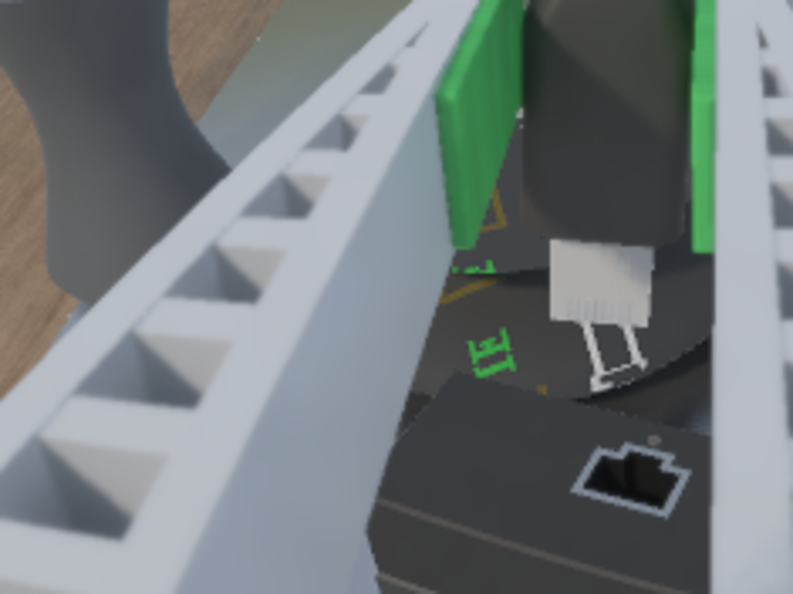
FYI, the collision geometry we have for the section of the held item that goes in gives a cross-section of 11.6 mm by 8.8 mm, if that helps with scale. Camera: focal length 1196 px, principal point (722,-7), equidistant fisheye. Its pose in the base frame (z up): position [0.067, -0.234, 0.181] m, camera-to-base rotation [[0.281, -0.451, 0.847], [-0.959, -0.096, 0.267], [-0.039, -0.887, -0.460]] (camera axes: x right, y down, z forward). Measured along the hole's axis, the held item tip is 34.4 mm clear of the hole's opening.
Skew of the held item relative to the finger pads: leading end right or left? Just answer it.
left
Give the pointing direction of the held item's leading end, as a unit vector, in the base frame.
[-0.04, 0.12, -0.99]
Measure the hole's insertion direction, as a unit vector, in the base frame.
[-0.07, 0.00, -1.00]
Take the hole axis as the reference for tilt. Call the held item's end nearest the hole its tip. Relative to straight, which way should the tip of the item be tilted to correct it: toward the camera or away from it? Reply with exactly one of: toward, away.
toward
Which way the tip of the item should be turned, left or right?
It should be turned to the right.
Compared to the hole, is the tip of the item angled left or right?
Left.
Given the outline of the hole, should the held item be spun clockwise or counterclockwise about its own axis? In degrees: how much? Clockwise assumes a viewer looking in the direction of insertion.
19 degrees clockwise
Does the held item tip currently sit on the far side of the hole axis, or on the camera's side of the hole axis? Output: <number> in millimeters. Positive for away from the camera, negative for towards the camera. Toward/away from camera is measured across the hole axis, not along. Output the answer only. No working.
-2.9
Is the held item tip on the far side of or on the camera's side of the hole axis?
camera's side
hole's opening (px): (631,481)
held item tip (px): (601,306)
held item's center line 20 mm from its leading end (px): (606,173)
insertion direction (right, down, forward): [0.02, 0.92, 0.40]
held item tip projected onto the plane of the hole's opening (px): (620,497)
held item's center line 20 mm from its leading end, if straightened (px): (589,166)
